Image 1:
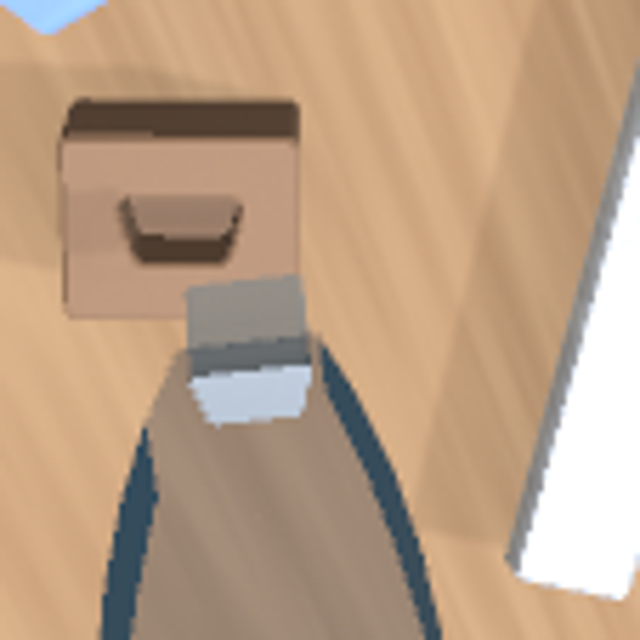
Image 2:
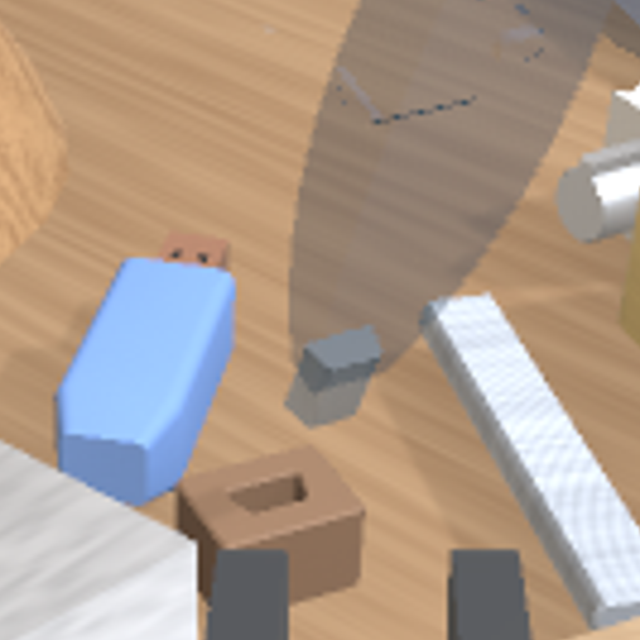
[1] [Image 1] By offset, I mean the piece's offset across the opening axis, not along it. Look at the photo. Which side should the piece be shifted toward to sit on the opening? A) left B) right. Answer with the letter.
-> A

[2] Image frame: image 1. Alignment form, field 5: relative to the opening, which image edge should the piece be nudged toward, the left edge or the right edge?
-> Left edge

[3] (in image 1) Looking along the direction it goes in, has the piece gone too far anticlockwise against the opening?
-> Yes

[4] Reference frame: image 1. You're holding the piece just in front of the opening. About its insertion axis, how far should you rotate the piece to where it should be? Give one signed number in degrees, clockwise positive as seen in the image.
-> +6°

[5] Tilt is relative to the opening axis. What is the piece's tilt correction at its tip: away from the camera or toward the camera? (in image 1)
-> The tip needs 18° away from the camera.

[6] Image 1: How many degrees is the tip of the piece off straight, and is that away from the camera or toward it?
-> 18°, toward the camera

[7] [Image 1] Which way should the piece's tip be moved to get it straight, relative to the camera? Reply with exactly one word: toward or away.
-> away

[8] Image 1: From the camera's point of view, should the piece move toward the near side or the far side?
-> Toward the near side.

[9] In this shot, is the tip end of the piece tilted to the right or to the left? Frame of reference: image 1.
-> It's tilted to the left.
